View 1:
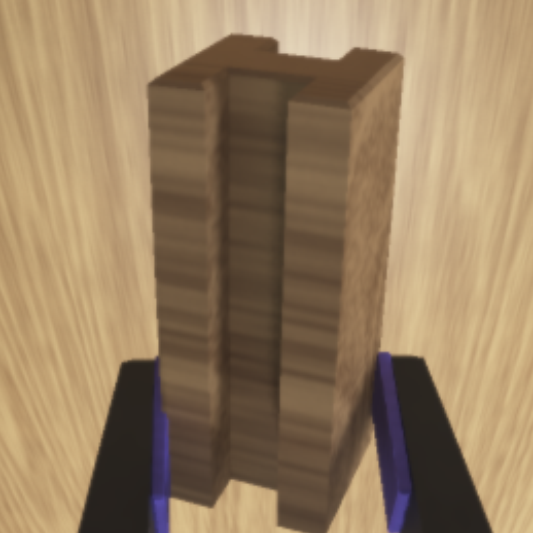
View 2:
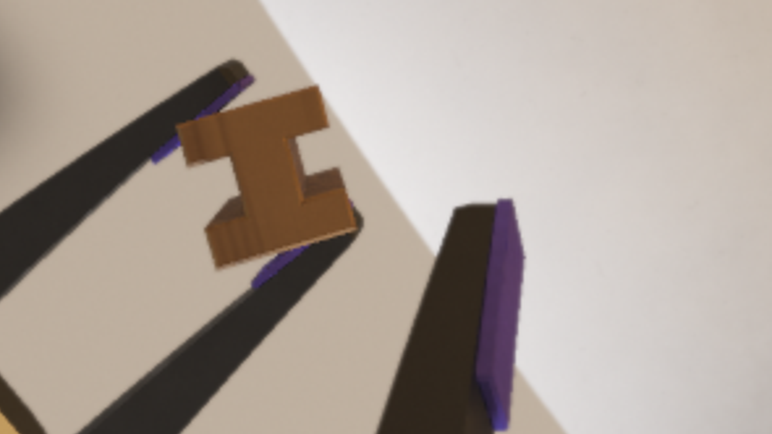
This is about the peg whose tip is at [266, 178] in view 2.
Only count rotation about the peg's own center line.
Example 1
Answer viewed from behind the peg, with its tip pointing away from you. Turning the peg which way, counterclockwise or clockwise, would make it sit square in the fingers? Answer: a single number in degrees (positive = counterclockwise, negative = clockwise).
-24
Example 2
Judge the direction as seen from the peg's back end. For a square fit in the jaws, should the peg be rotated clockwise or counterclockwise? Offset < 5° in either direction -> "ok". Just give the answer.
Clockwise
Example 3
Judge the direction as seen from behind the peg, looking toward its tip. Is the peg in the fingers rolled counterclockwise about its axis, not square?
Yes
